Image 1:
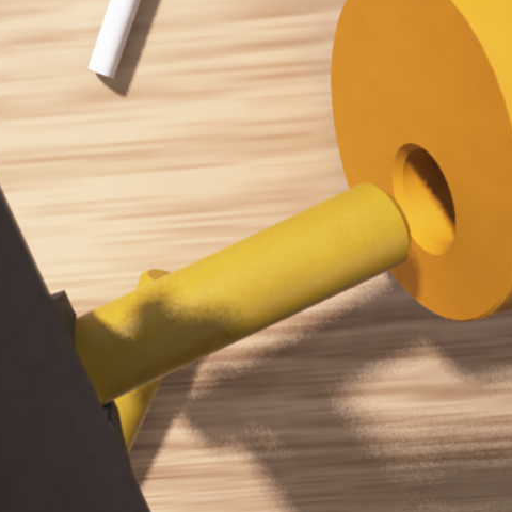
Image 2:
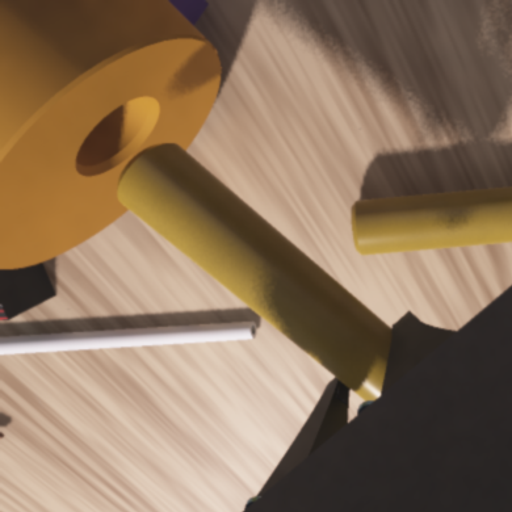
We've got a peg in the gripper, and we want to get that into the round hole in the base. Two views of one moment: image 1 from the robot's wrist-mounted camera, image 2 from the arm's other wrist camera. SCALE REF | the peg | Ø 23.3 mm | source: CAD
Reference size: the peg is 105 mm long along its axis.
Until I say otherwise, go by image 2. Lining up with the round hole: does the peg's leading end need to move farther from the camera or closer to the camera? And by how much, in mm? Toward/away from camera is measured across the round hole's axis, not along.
farther, 5.2 mm

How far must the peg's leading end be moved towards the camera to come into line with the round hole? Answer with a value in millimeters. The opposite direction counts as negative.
-5.2

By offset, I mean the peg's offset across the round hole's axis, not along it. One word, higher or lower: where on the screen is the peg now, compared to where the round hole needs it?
lower

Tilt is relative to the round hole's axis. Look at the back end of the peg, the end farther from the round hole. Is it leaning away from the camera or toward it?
Toward it

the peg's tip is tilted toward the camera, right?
no
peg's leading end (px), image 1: [385, 221]
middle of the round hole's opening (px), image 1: [421, 200]
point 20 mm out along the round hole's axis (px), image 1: [346, 225]
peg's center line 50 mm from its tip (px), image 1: [209, 304]
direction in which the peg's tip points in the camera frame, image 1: [0.90, -0.43, -0.02]
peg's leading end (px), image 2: [146, 170]
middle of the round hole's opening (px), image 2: [120, 137]
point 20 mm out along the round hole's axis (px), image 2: [179, 188]
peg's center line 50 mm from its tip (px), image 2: [283, 285]
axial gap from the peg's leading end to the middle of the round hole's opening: 12.0 mm
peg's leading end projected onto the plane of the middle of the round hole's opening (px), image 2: [107, 138]
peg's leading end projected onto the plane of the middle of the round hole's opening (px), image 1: [433, 205]
